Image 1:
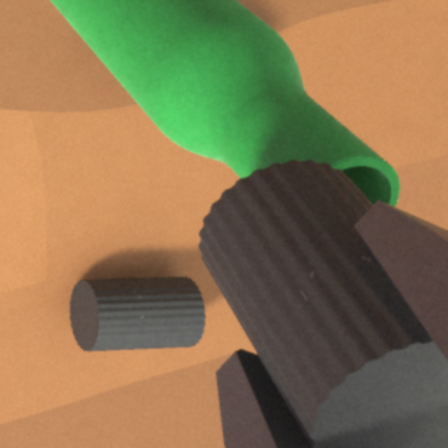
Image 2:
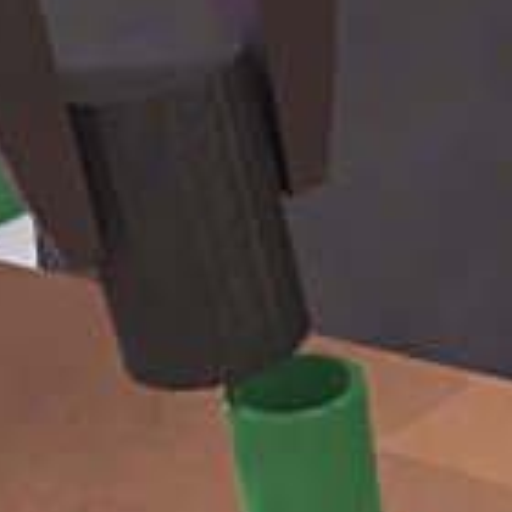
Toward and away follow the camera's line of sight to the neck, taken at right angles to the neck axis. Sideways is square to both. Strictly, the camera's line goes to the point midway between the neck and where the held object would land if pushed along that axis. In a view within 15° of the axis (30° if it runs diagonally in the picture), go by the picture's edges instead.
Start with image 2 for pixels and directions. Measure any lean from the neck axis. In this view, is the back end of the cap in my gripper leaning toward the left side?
Yes
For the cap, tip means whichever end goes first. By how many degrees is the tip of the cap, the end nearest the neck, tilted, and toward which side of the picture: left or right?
4.6° to the right
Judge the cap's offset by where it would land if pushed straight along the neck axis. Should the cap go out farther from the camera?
No
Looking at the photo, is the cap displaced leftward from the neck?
Yes
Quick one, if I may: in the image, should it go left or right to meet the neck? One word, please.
right
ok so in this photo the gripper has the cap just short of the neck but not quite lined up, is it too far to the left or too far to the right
too far to the left
